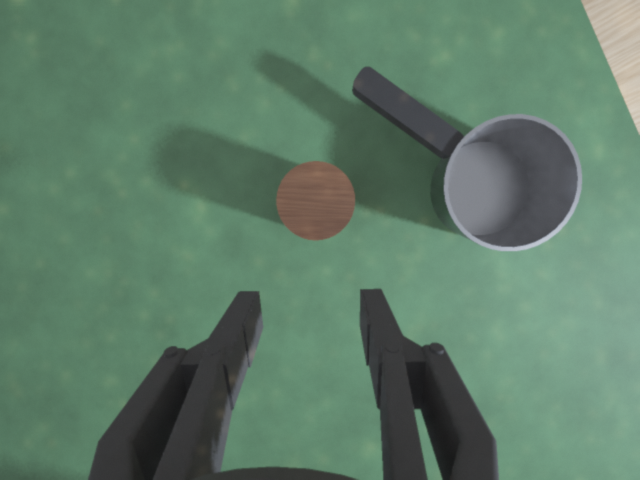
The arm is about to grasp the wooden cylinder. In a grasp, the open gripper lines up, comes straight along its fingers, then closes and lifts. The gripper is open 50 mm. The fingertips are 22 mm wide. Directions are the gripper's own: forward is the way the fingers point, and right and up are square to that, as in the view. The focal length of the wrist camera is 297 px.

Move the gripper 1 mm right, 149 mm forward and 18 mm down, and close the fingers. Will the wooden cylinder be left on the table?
Yes
